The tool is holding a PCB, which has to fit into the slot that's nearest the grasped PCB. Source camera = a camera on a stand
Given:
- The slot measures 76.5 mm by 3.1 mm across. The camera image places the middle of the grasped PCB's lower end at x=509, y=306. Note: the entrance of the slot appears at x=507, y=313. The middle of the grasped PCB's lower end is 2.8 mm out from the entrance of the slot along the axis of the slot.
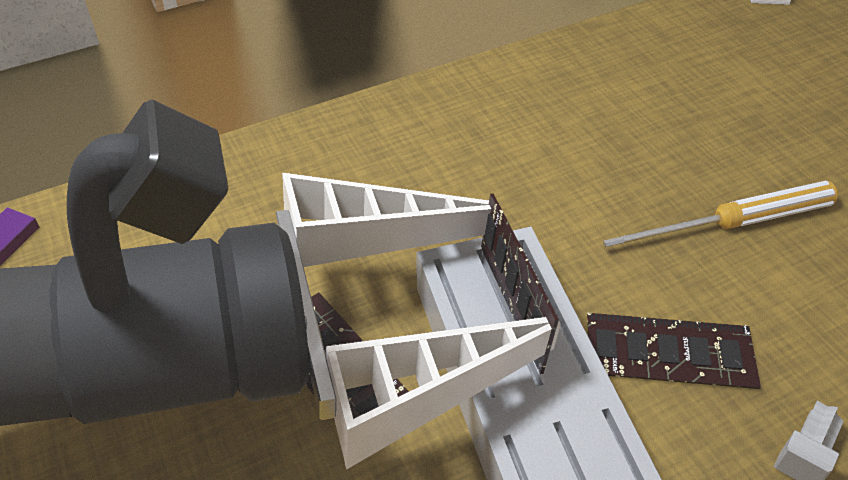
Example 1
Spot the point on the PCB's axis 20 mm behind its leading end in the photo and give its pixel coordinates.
x=516, y=274

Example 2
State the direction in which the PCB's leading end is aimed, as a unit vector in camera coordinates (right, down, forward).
[-0.07, 0.73, 0.68]

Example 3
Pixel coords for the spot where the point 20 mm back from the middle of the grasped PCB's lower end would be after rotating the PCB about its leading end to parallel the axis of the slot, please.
x=513, y=278

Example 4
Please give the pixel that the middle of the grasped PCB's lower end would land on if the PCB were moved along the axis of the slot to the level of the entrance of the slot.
x=509, y=310

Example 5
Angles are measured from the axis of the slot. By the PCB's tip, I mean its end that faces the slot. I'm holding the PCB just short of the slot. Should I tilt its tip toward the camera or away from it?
Away from the camera.

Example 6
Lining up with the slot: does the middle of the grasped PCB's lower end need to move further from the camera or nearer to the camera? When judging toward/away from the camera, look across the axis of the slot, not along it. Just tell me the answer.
nearer

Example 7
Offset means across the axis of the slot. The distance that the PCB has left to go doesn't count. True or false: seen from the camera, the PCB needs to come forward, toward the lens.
True

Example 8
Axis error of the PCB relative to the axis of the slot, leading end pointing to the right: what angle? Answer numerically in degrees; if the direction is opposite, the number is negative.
-3.3

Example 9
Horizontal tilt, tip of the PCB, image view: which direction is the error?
Left

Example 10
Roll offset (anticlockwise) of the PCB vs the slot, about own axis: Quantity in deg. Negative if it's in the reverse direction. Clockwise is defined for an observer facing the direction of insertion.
-0.8

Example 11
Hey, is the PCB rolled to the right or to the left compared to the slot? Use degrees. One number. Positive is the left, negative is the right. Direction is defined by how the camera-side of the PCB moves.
+0.8
